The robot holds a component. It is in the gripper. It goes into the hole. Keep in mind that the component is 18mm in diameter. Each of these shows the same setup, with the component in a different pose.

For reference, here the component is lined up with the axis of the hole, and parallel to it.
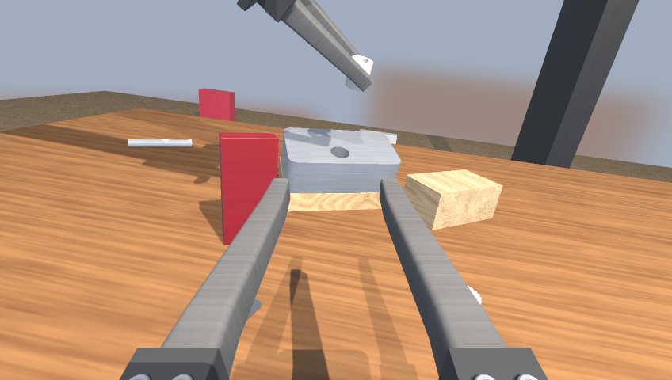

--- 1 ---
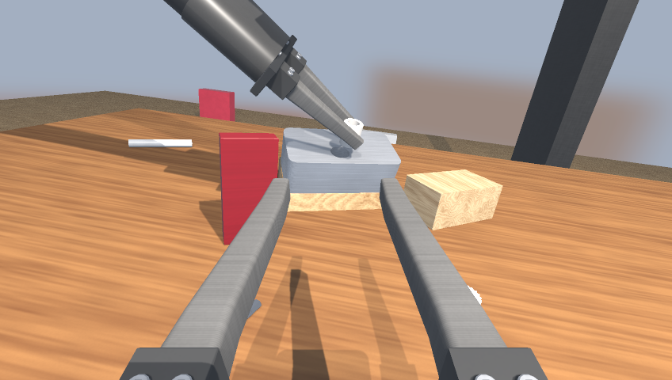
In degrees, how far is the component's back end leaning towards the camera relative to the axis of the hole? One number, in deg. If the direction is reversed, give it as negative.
-3

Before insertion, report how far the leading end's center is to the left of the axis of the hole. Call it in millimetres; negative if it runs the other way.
-5.9

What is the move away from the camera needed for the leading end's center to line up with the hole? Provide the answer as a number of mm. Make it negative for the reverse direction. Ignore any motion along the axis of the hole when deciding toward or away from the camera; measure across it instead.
-3.1
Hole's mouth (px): (340, 152)

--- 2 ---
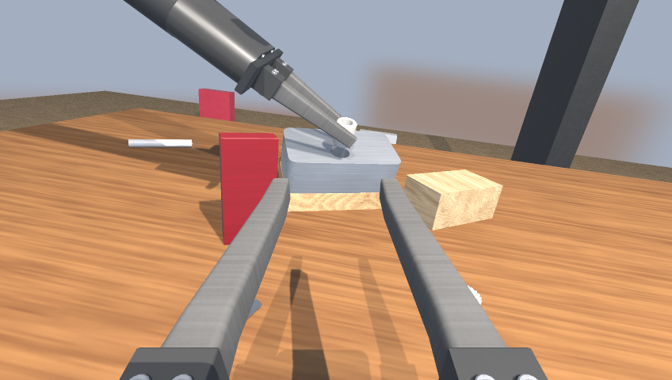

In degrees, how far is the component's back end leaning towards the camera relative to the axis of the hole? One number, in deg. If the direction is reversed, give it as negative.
0

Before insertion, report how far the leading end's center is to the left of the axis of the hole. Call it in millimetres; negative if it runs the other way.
0.0

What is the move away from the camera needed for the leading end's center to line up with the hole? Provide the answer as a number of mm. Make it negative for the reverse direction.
0.0
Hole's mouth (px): (340, 152)

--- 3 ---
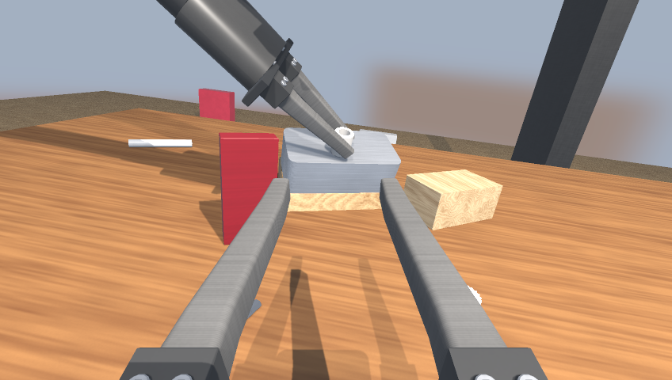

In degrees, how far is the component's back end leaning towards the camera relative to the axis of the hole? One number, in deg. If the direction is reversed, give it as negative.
2

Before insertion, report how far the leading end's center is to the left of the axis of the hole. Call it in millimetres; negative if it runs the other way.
0.2
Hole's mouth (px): (340, 152)

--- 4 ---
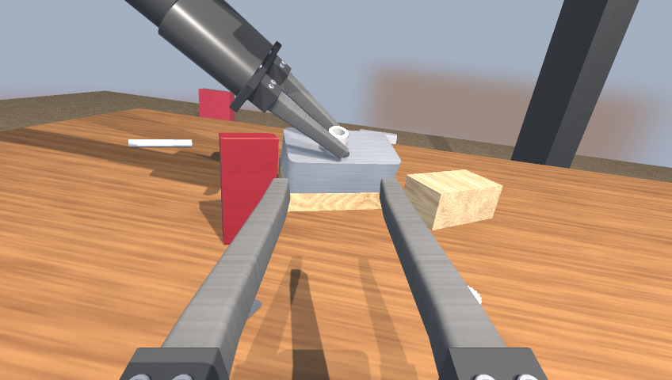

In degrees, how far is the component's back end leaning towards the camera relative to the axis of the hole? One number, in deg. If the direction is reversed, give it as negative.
4

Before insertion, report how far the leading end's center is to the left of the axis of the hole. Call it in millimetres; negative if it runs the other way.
5.6

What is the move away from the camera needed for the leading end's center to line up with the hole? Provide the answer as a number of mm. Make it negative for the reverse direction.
1.6
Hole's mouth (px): (340, 152)

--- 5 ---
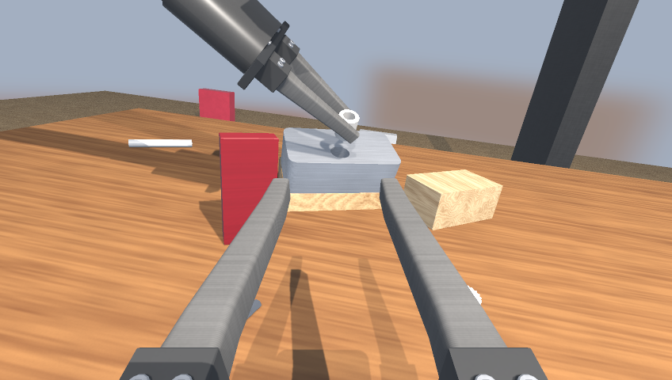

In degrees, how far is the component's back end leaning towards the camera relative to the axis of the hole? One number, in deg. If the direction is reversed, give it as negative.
10

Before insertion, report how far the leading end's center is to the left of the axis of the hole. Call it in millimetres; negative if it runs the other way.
0.0

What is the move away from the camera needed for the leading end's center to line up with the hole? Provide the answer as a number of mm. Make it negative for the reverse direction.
0.0
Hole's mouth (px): (340, 152)

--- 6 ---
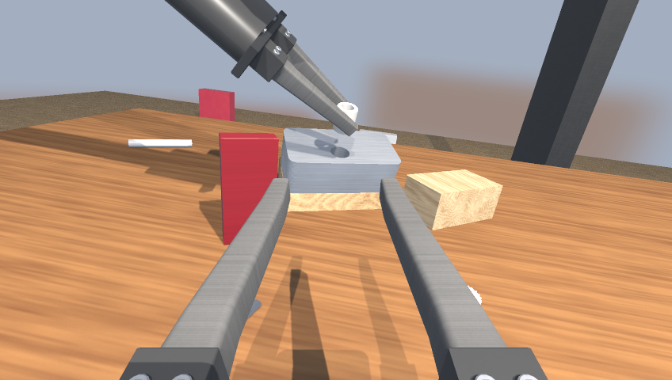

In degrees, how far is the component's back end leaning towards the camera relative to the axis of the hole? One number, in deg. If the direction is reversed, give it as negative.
0

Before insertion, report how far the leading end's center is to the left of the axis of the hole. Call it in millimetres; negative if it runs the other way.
2.4

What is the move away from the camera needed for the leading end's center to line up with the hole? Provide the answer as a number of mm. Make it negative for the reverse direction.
5.7
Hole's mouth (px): (340, 152)

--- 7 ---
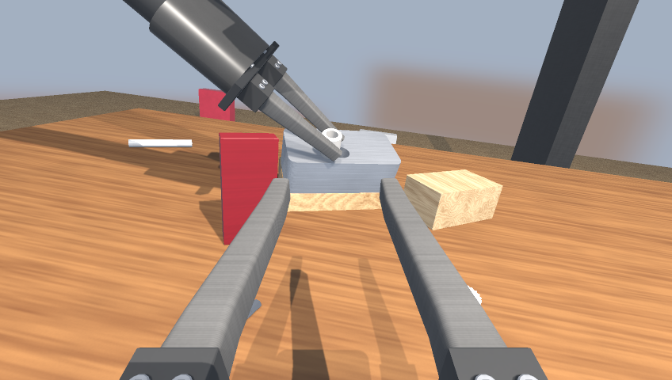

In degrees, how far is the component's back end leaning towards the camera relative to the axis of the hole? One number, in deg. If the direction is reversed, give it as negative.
7

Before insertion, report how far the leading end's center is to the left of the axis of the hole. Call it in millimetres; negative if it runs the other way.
9.6

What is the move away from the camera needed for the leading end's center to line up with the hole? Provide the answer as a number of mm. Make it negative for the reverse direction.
6.8
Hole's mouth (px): (340, 152)
